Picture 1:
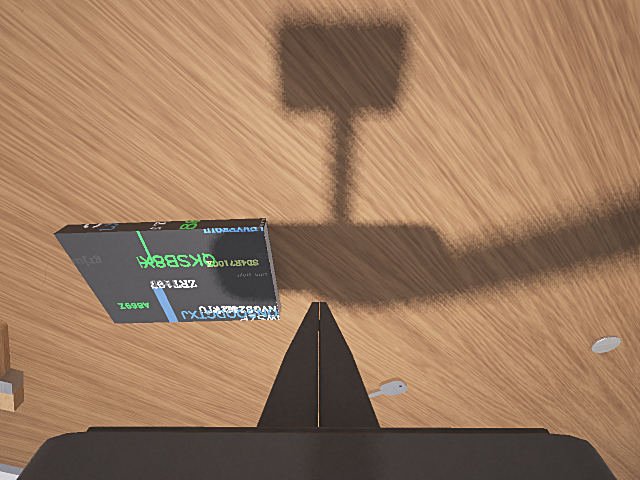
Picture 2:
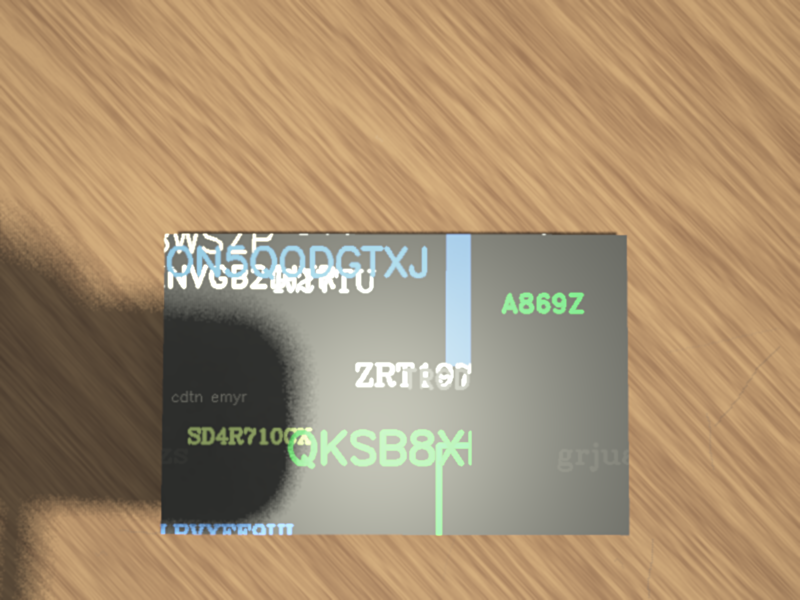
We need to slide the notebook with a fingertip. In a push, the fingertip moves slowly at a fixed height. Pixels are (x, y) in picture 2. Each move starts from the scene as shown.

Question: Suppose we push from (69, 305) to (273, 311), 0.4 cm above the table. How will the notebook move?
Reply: It slides, and turns clockwise by about 5° (seen from above).

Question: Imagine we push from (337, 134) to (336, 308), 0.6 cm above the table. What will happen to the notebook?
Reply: It slides, and turns counterclockwise by about 10° (seen from above).

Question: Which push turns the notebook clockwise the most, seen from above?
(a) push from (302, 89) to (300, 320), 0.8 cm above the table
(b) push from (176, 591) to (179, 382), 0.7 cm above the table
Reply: (b)

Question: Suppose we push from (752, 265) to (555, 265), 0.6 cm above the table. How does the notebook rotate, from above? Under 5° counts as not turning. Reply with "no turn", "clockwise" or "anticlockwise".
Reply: anticlockwise

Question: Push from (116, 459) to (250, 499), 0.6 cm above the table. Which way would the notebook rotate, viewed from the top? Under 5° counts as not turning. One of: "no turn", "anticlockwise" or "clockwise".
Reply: anticlockwise

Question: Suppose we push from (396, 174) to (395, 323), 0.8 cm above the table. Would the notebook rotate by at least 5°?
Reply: No

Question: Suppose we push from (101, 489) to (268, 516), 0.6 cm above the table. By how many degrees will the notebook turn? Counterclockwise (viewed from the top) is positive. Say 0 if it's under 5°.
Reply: 14

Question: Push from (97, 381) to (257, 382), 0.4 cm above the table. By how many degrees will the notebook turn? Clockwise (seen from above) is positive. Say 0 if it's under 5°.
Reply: 0

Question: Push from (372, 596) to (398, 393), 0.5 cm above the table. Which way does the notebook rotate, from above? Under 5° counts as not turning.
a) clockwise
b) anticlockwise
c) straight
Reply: c

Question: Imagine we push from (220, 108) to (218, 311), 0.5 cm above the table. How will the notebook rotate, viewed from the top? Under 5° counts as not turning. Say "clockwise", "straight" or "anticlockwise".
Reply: anticlockwise
